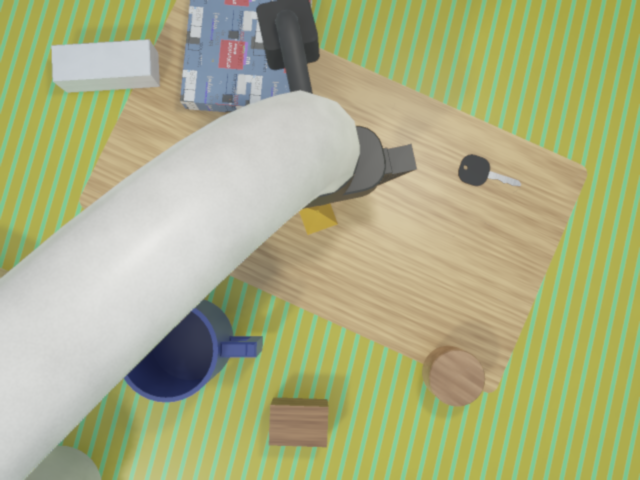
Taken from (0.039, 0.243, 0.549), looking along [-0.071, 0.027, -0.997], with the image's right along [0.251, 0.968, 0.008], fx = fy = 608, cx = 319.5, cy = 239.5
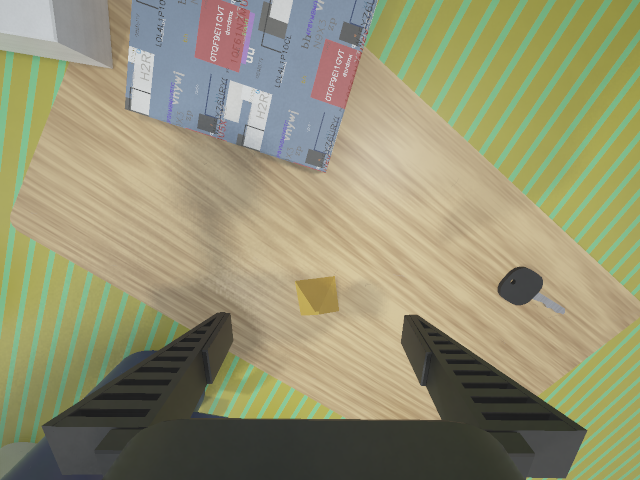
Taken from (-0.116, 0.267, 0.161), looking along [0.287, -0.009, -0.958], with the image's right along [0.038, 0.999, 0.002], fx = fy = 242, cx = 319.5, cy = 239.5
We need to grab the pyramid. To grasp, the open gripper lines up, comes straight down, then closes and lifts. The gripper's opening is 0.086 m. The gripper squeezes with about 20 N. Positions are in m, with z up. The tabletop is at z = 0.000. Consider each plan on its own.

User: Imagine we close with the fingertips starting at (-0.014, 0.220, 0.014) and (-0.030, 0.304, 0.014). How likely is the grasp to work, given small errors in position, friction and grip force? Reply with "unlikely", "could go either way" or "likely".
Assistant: could go either way

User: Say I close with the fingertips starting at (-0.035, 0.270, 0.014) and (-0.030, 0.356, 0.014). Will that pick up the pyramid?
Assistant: No.

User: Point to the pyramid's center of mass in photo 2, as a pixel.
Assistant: (317, 300)
